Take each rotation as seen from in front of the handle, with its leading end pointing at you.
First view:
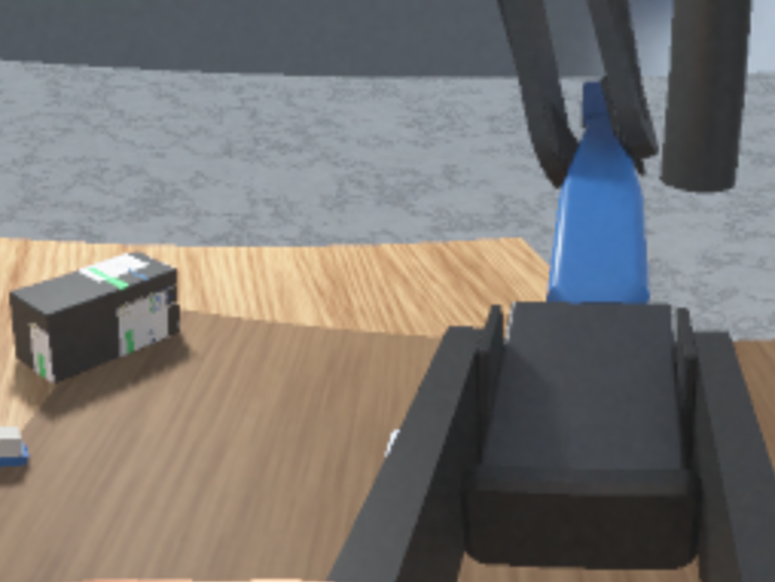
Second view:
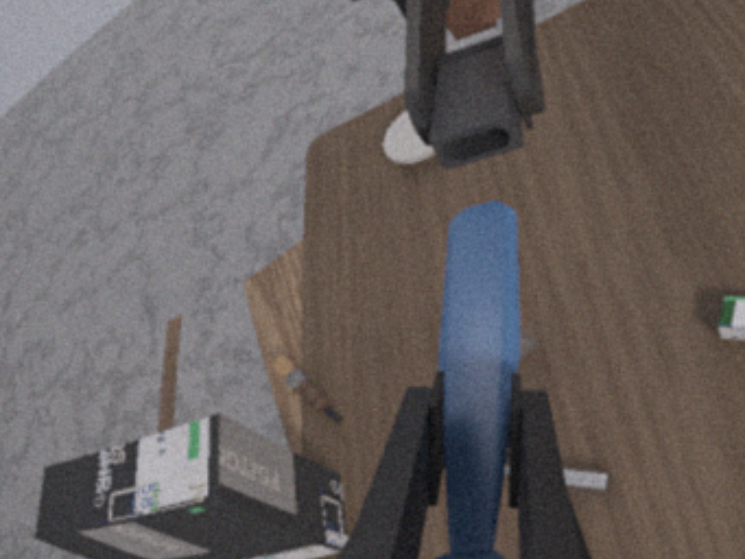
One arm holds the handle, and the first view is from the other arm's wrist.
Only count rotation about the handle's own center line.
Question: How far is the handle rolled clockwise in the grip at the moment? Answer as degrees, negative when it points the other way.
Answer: 20
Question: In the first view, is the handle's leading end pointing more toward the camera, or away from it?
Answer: toward
